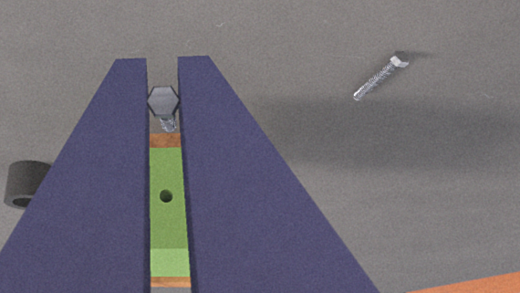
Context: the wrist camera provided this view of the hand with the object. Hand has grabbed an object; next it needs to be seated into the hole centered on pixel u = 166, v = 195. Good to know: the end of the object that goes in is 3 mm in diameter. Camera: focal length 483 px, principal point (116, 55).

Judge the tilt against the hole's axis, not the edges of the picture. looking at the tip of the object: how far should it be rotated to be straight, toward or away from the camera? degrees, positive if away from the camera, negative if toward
-18.2°
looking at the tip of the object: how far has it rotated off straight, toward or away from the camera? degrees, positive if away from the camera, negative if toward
+18.2°
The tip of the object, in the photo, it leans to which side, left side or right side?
right
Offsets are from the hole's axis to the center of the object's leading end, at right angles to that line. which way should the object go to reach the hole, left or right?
left
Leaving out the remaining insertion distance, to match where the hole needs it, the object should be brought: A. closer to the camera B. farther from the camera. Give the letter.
B
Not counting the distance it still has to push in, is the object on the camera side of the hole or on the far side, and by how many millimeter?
On the camera side, 4.3 mm.
